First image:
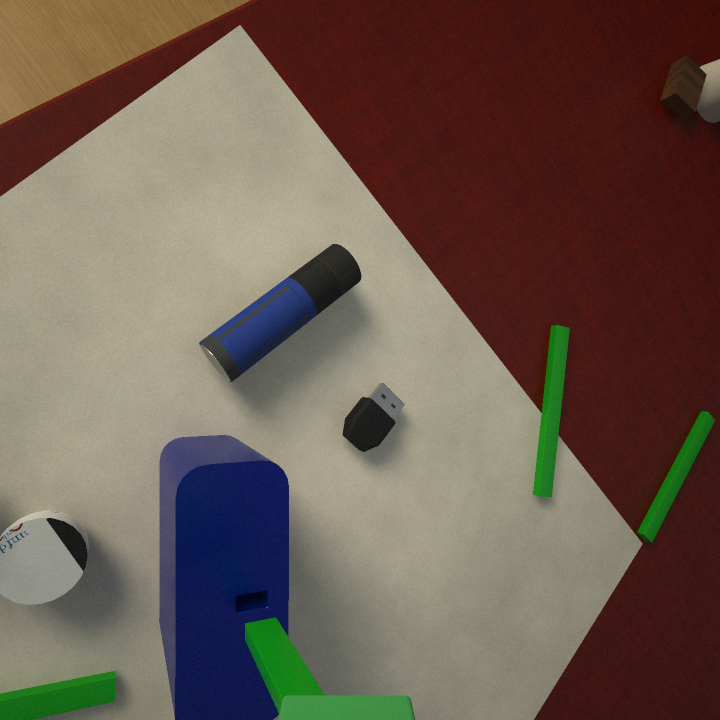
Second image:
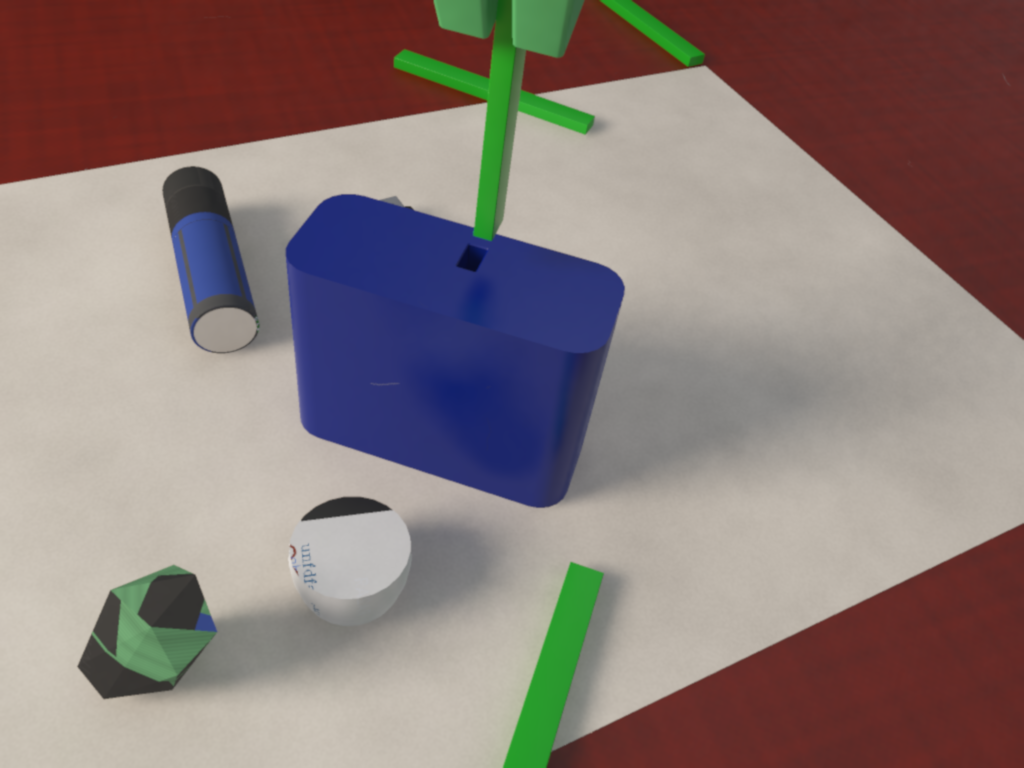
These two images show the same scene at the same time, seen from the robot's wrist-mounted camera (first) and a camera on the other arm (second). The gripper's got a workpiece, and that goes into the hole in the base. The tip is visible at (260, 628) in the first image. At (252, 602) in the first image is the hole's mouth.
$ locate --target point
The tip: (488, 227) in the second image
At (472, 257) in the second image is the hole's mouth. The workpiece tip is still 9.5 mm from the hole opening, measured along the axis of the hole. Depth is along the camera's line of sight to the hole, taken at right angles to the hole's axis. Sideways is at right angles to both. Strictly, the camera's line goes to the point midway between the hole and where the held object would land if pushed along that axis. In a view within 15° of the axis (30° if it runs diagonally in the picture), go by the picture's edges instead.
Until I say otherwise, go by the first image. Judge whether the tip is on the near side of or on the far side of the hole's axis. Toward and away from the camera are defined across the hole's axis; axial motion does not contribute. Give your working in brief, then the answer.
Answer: The first image: tip at (260, 628), hole at (252, 602)
The second image: tip at (488, 227), hole at (472, 257)
Let g be the gap along the axis, d the offset away from the first image's camera, and s the offset to the right in the first image
s ≈ -1.4 mm
In the first image it looks 6.7 mm out along the axis: 0.46 g + 0.89 d + 0.01 s = 6.7
In the second image it looks 6.8 mm out along the axis: 0.77 g + 0.13 d + 0.62 s = 6.8
Solving: g = 9.5 mm, d = 2.6 mm
Final answer: far side
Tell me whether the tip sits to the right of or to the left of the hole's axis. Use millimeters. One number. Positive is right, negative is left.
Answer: -1.4
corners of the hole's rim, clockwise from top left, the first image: (236, 596), (267, 591), (267, 607), (236, 613)
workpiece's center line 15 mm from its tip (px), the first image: (276, 658)
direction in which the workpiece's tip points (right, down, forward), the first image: [-0.40, 0.00, 0.92]
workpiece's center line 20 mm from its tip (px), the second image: (497, 148)
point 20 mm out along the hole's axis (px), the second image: (480, 183)
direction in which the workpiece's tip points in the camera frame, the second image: [-0.11, 0.67, 0.74]
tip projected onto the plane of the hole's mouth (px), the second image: (484, 261)
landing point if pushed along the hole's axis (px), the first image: (252, 612)
